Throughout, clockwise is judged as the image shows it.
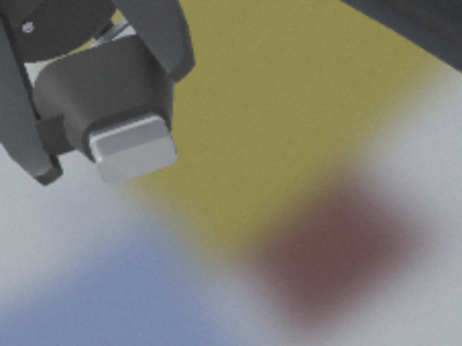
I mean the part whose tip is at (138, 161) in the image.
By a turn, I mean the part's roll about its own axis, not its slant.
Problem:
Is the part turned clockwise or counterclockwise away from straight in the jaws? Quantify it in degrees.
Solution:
Clockwise, 23°
